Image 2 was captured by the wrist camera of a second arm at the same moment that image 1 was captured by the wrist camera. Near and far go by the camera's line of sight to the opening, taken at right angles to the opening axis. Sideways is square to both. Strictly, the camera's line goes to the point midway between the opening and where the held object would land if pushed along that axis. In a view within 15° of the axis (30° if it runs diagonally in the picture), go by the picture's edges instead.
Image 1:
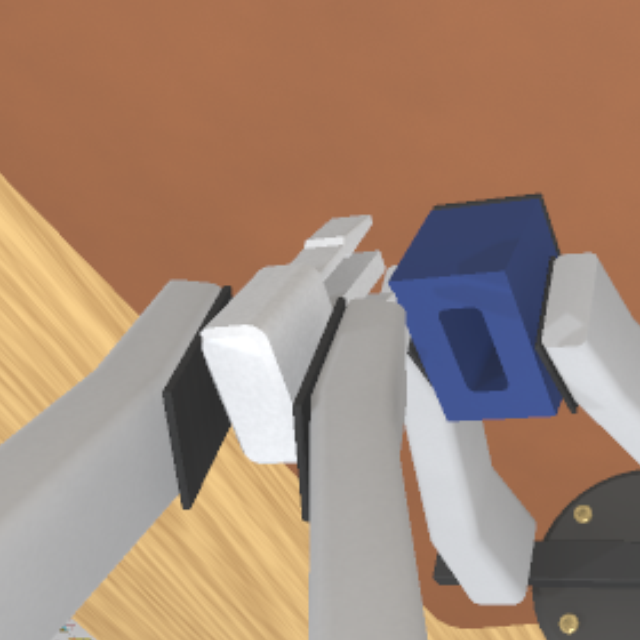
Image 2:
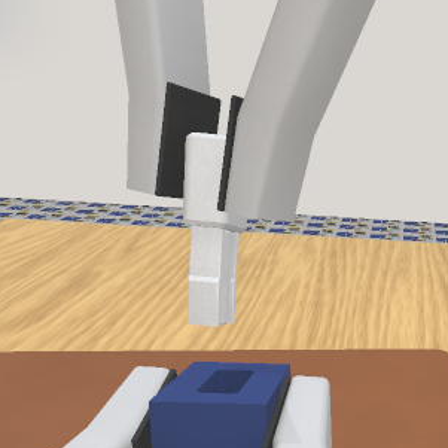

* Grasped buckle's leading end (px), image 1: (364, 260)
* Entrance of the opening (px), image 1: (474, 351)
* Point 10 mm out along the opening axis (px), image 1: (456, 389)
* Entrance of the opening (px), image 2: (226, 380)
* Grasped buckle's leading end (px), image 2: (211, 323)
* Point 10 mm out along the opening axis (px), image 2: (224, 331)
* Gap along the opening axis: 6.8 mm
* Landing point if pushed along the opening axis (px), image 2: (212, 352)
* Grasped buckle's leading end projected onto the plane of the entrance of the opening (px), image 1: (379, 236)

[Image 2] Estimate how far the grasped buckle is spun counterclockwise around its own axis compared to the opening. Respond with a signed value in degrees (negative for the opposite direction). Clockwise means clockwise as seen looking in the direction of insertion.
-2

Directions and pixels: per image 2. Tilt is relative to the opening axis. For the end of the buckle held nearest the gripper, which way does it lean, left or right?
right

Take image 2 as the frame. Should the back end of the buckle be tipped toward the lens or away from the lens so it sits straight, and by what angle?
Toward the lens, 6°

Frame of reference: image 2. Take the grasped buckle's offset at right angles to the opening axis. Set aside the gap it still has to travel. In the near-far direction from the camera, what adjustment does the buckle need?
Move it nearer the camera.

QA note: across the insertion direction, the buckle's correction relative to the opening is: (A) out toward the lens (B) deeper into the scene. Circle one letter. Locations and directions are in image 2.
A

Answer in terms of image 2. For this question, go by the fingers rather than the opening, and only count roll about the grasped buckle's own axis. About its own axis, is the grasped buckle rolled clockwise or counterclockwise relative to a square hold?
Counterclockwise
